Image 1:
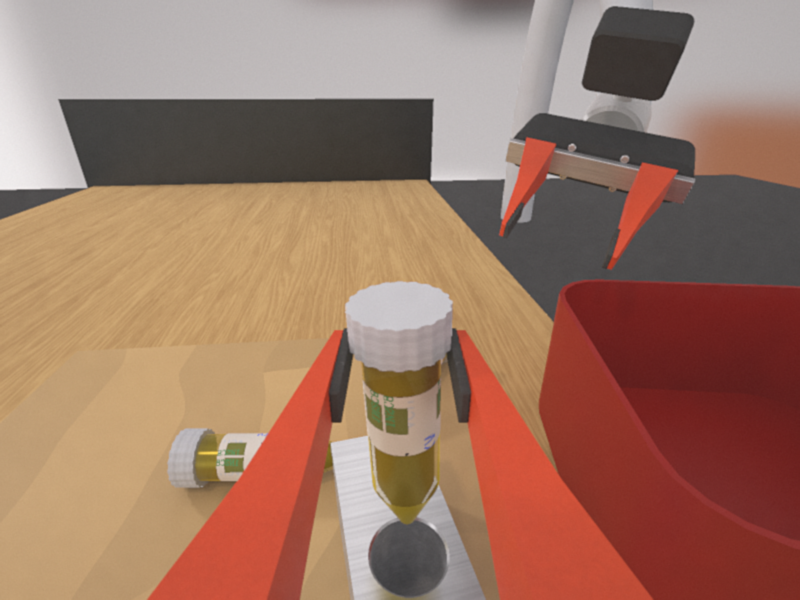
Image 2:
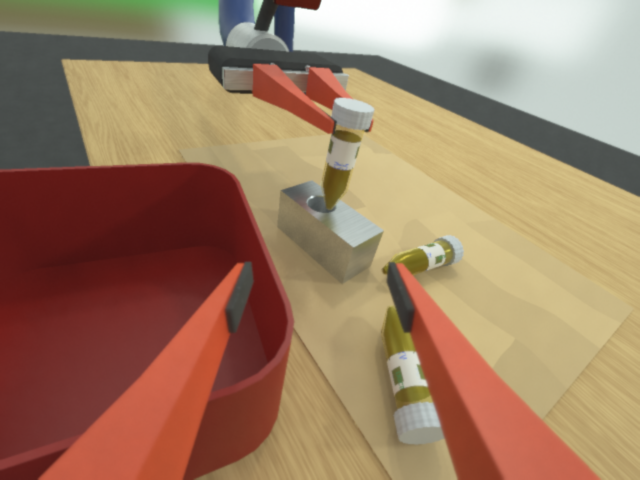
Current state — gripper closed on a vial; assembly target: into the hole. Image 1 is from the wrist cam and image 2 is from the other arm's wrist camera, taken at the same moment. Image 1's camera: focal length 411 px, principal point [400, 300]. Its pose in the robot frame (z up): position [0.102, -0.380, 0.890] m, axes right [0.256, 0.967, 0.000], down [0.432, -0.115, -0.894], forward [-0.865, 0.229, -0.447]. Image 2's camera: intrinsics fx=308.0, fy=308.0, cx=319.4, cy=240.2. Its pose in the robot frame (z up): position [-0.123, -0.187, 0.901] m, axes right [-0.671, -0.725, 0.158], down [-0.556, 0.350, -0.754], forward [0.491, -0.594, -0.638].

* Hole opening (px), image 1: [408, 553]
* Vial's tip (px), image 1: [407, 516]
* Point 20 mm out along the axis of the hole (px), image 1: [409, 512]
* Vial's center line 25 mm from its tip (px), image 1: [405, 465]
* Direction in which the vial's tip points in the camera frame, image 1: [0.03, 0.89, 0.45]
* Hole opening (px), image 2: [321, 203]
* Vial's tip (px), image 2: [328, 207]
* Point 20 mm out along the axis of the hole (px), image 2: [325, 183]
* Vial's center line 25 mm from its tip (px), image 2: [335, 181]
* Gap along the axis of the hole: 3.0 mm
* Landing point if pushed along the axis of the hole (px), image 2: [328, 210]
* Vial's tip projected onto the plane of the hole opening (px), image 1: [407, 522]
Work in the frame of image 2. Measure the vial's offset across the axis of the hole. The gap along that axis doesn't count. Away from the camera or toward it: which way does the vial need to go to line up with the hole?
away
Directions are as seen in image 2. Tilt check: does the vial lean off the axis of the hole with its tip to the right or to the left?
Left
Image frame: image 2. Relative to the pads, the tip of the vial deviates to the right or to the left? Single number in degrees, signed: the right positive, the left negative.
-2
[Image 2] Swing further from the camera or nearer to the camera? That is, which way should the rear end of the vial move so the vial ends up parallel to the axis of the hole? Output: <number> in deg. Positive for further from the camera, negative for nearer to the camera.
-1
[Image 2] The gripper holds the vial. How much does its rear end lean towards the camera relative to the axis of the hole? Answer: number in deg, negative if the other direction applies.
-1
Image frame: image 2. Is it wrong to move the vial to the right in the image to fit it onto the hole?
Yes
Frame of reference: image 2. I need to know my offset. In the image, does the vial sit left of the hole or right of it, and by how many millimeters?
Right of it, 6.5 mm
